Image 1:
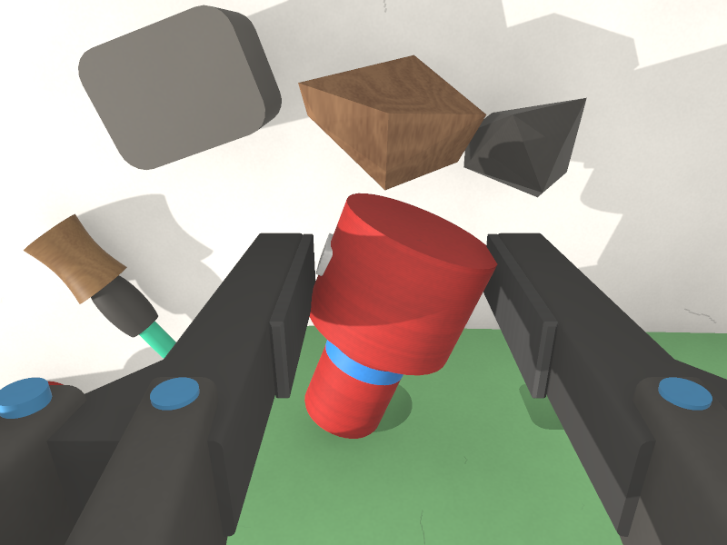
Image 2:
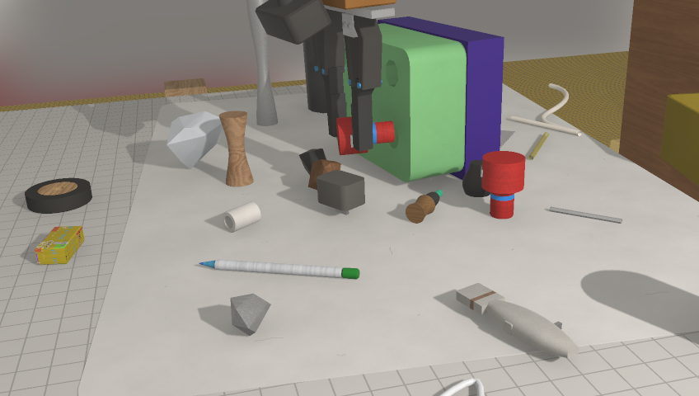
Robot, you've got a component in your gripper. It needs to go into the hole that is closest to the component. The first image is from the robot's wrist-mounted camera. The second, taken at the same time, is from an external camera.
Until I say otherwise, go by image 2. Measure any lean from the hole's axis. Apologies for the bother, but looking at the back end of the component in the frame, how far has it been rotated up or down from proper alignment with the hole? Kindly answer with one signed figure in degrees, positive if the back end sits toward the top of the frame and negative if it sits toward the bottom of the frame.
+4°
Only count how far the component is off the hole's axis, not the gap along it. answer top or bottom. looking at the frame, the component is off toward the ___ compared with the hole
top
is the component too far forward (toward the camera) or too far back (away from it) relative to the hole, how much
too far forward, 8 mm
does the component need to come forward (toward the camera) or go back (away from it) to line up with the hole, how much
back, 8 mm
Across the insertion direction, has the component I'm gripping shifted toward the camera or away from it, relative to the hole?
It has shifted toward the camera.
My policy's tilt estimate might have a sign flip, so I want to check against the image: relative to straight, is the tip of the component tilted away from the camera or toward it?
The tip is tilted toward the camera.
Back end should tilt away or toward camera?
toward
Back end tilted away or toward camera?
away
